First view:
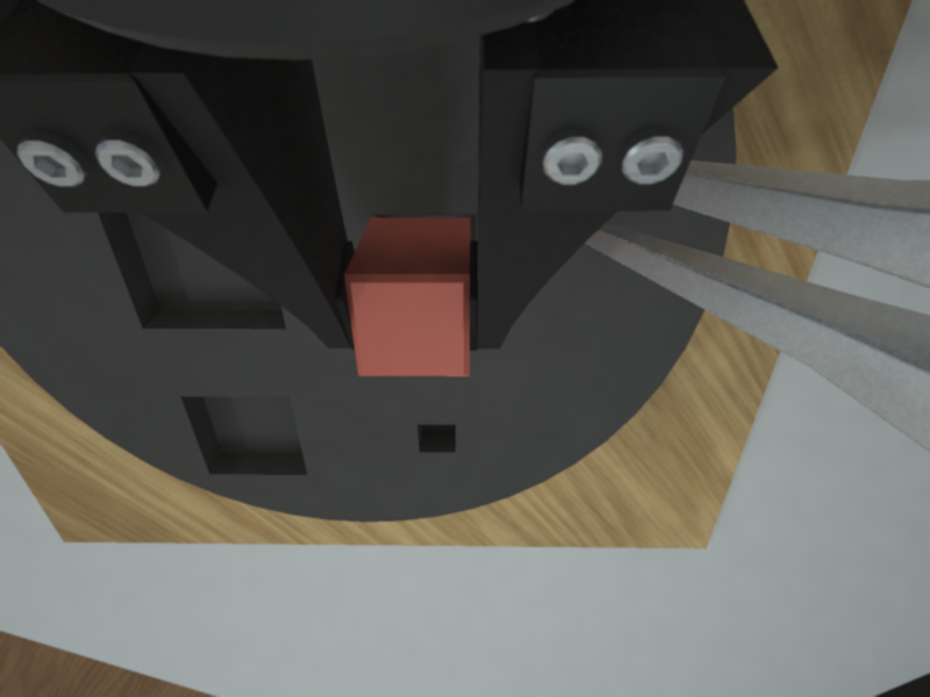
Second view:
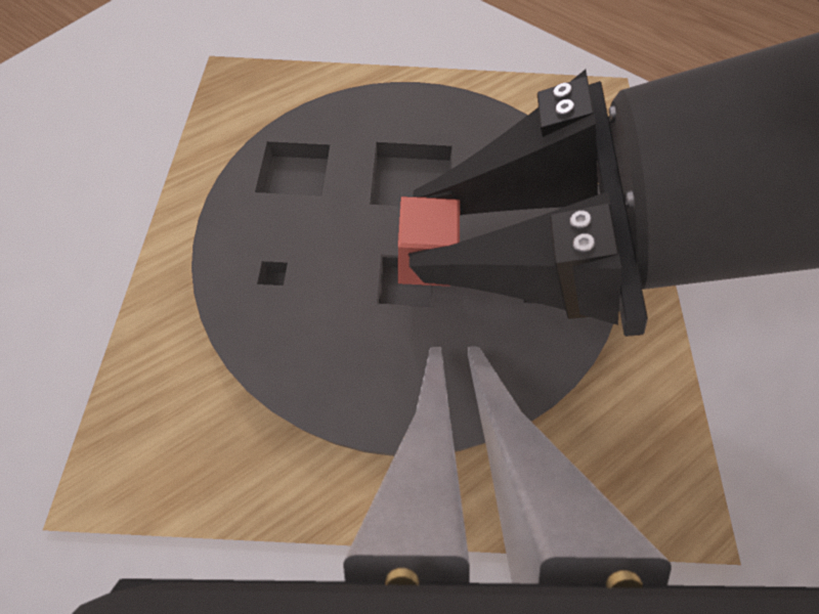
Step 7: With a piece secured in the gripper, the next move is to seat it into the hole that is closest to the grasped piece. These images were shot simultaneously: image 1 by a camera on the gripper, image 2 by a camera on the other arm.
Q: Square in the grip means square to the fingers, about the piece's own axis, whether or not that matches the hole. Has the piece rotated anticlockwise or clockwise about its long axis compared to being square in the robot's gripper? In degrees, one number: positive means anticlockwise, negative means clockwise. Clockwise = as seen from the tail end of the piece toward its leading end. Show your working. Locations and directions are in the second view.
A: Across its leading end, its midline runs from [402, 262] to [447, 264]
Square in the fingers, that would run from [402, 262] to [447, 264]
So it's rolled about 0°
=> 0
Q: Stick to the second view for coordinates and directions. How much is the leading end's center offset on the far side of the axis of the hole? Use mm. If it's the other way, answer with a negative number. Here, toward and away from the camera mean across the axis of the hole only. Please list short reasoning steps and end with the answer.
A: The second view: leading end at [424, 263], hole at [406, 280]
The first view: leading end at [423, 261], hole at [428, 261]
Let g be the gap along the axis, d the offset away from the second view's camera, and s the offset to the right in the second view
s ≈ 8.3 mm
In the second view it looks 8.3 mm out along the axis: 0.45 g + 0.89 d - 0.04 s = 8.3
In the first view it looks -1.4 mm across the axis (right is positive): -0.99 d - 0.17 s = -1.4
Solving: g = 19.2 mm, d = 0.0 mm
=> 0.0
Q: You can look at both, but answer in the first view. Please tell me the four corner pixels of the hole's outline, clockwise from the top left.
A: [378, 216], [475, 216], [475, 302], [386, 302]
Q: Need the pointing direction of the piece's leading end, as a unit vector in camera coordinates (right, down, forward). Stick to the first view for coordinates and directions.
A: [0.02, -0.55, 0.84]
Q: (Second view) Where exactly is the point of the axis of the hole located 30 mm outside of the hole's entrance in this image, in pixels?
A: [407, 250]
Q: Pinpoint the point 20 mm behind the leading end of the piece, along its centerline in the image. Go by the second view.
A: [427, 240]
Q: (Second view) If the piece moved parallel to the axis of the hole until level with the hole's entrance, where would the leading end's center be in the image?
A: [422, 281]
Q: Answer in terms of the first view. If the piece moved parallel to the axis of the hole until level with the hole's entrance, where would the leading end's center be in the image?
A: [428, 234]
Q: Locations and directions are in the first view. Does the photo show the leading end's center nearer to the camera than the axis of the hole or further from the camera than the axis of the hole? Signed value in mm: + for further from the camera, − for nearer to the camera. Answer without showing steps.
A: -8.2
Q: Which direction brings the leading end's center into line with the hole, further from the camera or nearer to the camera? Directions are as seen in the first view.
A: further
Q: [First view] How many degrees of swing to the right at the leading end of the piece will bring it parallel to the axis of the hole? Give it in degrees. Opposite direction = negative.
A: 0
